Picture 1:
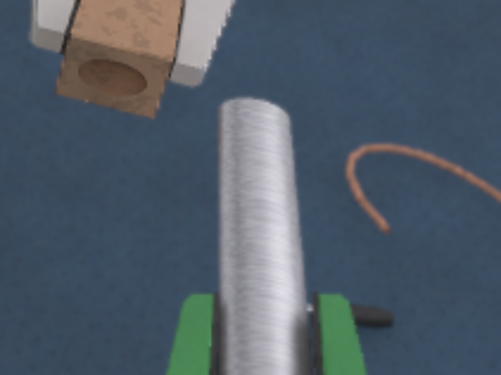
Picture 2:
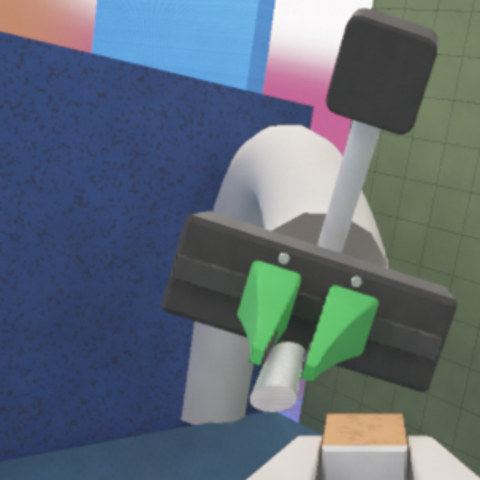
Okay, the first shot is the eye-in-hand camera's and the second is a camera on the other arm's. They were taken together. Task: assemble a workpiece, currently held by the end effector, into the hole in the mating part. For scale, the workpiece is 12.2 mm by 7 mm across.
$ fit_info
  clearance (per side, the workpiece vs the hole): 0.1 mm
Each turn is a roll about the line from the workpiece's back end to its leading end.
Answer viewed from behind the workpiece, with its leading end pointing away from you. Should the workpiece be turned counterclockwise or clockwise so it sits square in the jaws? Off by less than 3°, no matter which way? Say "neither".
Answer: Counterclockwise
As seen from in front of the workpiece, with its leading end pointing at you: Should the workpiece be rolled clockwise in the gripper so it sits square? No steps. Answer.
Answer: Yes
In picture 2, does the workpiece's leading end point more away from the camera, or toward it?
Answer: Toward
